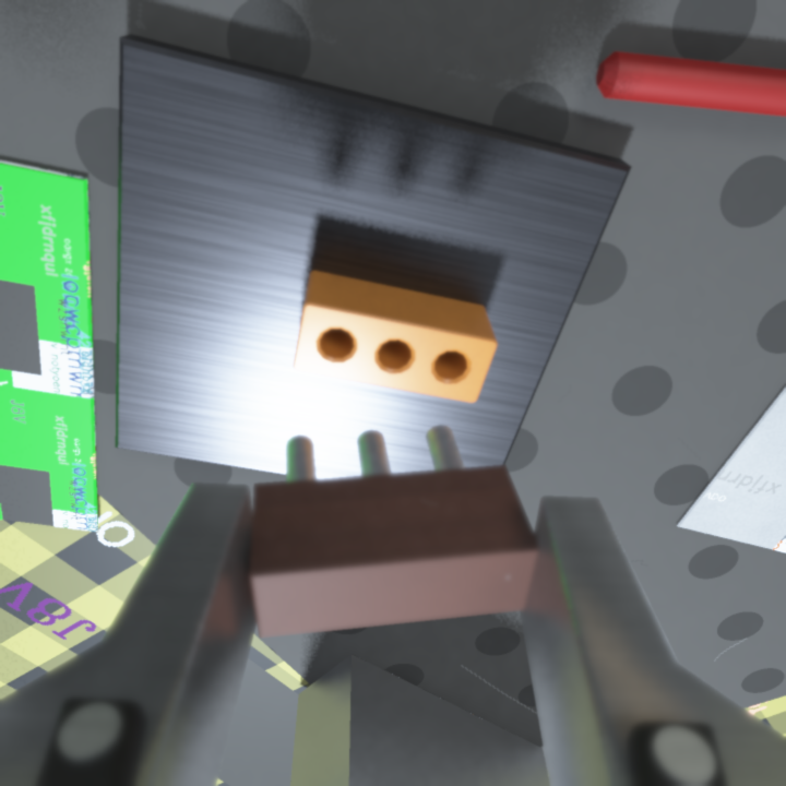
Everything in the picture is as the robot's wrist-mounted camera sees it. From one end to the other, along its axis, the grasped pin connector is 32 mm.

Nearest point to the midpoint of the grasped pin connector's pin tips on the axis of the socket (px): [400, 432]

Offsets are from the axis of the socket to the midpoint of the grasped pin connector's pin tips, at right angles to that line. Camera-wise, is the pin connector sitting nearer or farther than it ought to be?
farther

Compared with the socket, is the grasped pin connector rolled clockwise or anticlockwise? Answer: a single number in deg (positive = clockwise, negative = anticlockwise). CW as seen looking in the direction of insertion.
-12

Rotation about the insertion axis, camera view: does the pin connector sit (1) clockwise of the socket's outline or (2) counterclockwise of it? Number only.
2

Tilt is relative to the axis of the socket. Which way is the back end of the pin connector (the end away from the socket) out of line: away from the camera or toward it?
Away from the camera
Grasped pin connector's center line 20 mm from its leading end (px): [385, 527]
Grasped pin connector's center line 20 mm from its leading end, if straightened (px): [371, 524]

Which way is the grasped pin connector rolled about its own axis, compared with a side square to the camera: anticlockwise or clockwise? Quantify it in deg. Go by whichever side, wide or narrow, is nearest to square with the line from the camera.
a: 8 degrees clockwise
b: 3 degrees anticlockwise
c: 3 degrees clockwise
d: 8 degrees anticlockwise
a

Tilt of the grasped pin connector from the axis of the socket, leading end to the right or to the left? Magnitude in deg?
6 degrees left
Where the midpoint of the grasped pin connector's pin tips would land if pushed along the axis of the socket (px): [369, 363]
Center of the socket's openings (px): [394, 356]
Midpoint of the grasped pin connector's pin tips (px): [370, 440]
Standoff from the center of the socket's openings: 25.8 mm
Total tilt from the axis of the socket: 6 degrees
